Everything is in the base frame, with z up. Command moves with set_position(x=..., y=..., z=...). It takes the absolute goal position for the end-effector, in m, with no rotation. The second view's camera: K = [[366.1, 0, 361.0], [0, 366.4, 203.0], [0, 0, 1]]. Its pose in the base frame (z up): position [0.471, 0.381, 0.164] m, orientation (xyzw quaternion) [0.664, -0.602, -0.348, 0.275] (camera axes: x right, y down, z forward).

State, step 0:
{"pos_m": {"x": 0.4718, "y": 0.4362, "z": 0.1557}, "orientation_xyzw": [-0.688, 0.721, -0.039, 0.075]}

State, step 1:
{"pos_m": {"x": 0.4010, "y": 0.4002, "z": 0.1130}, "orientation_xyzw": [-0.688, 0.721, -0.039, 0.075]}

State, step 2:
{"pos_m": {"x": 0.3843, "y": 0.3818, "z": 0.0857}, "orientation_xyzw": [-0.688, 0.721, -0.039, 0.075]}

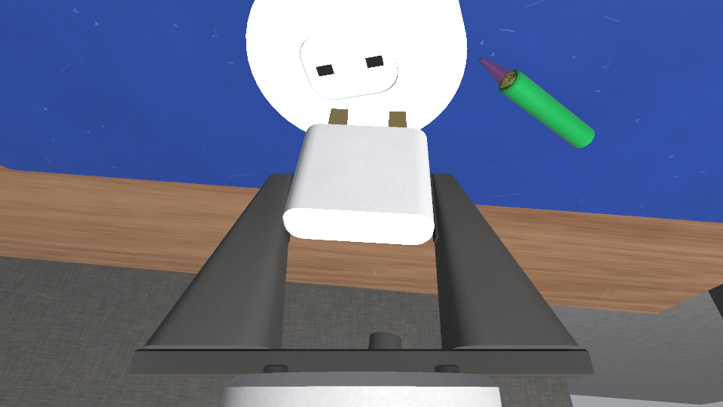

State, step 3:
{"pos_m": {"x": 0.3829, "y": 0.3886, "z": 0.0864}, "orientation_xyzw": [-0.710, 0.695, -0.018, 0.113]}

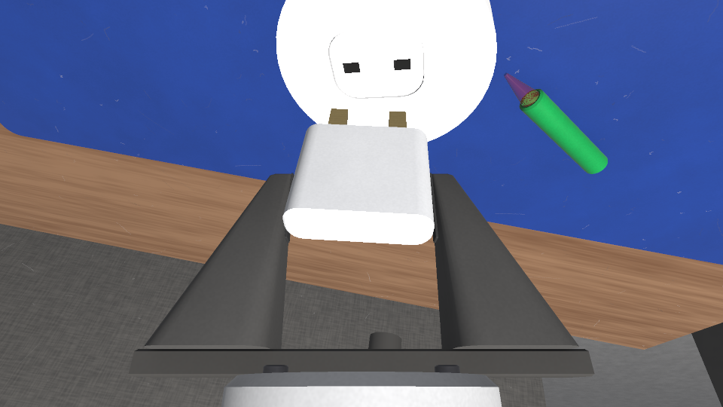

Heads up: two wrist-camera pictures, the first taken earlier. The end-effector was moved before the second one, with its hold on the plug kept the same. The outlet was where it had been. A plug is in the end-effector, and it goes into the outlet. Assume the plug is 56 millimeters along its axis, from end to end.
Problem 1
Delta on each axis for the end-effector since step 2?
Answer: {"x": -0.0014, "y": 0.0068, "z": 0.0007}
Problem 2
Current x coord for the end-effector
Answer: 0.3829
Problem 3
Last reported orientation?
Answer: [-0.710, 0.695, -0.018, 0.113]
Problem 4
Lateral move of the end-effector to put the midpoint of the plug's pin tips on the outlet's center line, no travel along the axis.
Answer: set_position(x=0.3842, y=0.3888, z=0.0864)
